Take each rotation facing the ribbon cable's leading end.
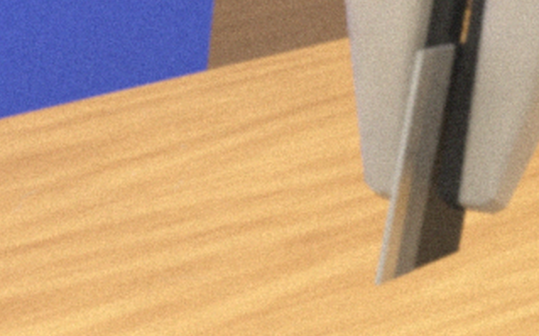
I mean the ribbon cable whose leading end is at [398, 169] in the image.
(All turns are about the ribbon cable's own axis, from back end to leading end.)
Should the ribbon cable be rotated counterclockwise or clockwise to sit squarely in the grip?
Counterclockwise
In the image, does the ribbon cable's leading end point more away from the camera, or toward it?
Toward
